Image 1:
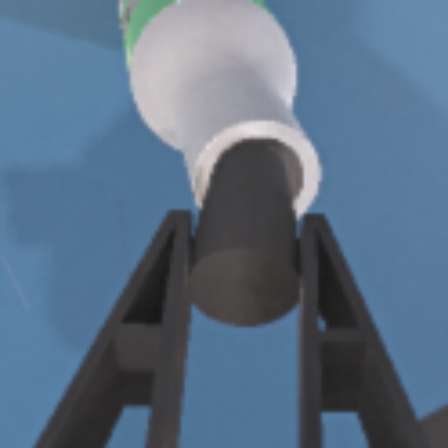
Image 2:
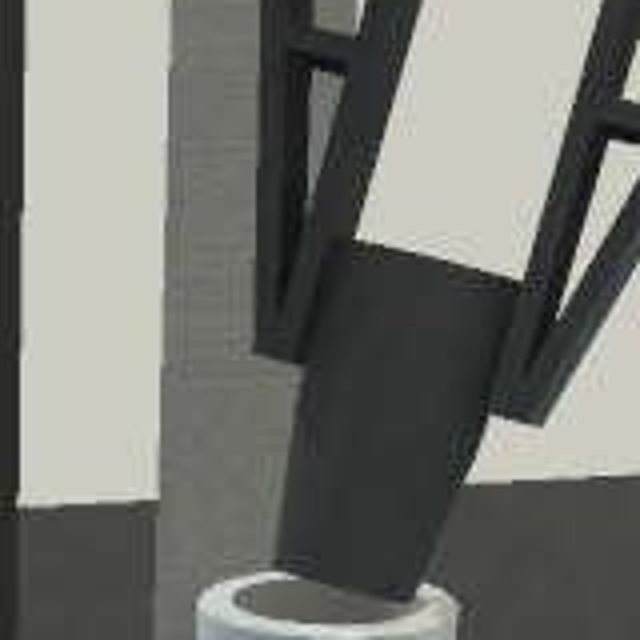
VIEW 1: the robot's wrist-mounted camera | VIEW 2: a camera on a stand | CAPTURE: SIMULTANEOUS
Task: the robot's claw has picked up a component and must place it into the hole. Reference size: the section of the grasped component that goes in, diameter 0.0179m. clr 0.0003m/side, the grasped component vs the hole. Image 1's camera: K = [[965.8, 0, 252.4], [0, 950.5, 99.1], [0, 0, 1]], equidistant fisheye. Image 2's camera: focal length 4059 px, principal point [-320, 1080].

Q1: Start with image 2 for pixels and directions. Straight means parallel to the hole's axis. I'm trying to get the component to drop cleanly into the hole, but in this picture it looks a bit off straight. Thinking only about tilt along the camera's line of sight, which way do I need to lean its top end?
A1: Toward the camera
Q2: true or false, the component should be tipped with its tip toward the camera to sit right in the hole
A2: false
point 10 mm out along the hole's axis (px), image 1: [266, 202]
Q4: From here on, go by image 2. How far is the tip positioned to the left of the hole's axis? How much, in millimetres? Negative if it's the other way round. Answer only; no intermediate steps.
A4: -1.2
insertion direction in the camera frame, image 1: [-0.17, -0.35, 0.92]
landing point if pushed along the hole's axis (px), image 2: [340, 609]
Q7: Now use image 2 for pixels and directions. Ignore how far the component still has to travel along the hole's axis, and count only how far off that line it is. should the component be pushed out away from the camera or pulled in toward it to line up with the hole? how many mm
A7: pushed out away from the camera, 3.3 mm
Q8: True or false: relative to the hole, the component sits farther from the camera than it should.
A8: False
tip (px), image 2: [341, 586]
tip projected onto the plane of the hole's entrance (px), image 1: [248, 166]
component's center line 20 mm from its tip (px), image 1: [246, 242]
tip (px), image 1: [250, 171]
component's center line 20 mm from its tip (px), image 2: [399, 380]
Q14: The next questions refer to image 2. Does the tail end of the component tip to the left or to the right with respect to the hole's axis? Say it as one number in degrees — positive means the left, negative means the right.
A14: -13
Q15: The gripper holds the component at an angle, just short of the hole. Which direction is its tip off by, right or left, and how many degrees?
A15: Left, 13 degrees
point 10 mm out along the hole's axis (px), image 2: [332, 498]
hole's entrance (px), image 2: [327, 600]
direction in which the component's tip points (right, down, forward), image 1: [0.03, -0.56, 0.83]
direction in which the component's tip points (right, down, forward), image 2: [-0.24, 0.95, 0.19]
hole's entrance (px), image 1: [257, 180]
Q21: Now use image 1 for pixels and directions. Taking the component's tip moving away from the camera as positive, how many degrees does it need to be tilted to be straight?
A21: 9°
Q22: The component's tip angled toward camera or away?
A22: toward
